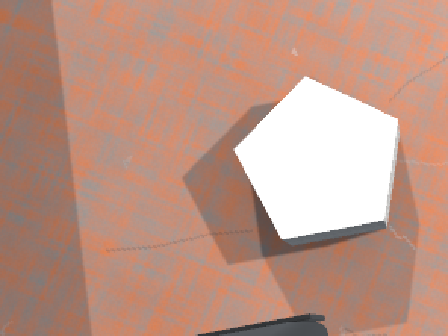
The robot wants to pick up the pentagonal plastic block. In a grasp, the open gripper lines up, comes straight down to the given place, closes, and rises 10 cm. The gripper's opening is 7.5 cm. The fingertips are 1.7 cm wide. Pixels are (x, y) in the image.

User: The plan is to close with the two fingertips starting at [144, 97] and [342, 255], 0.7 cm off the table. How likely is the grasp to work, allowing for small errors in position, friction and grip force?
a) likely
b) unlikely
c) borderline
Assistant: c
